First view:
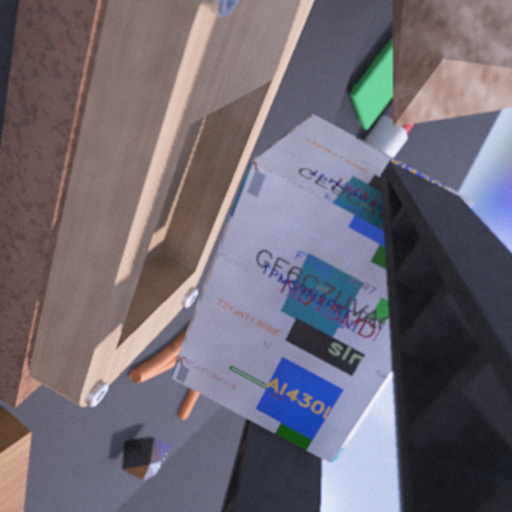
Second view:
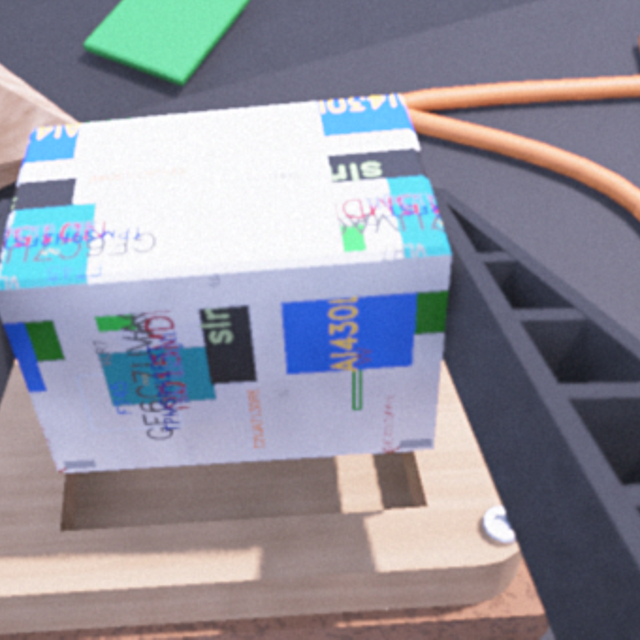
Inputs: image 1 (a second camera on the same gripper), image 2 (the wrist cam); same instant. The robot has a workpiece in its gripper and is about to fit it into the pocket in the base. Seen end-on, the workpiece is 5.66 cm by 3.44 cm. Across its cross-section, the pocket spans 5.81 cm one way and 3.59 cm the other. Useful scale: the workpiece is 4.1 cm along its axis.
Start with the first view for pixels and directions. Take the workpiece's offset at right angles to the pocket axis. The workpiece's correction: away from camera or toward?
Toward the camera.
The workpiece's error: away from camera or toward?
Away from the camera.
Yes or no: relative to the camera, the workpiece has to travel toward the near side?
Yes
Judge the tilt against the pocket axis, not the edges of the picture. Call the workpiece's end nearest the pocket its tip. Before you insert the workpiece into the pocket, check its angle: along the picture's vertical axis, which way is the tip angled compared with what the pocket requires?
Down
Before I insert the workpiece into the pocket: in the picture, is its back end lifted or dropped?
Lifted
